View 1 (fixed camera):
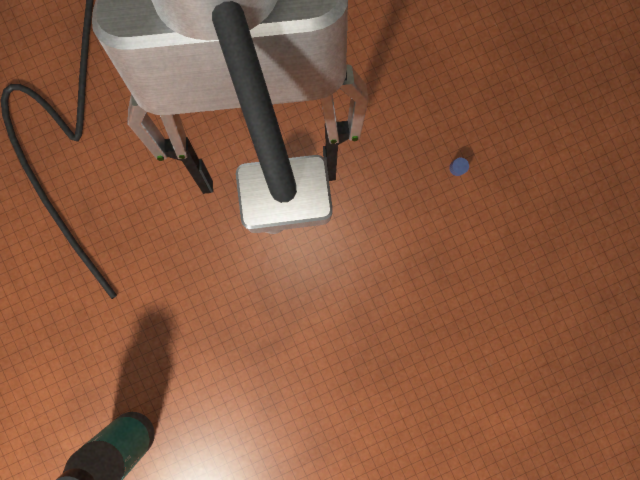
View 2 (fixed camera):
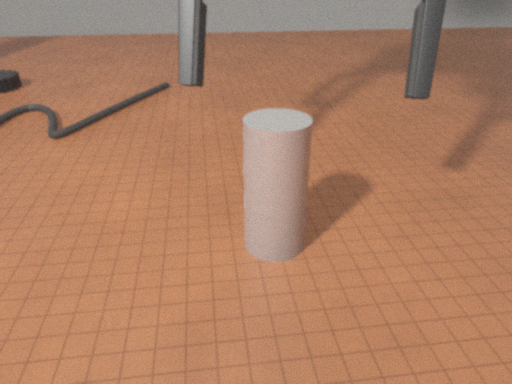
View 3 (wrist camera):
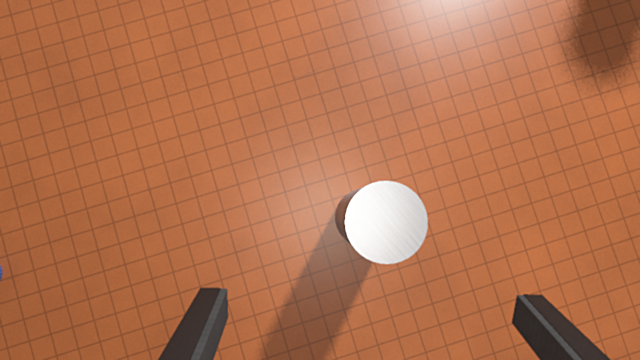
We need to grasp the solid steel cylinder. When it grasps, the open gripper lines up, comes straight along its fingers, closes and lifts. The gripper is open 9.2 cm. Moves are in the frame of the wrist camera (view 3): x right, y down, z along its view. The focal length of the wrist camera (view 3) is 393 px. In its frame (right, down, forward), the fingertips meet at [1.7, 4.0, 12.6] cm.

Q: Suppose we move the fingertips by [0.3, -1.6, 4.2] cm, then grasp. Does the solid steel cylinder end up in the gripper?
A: Yes
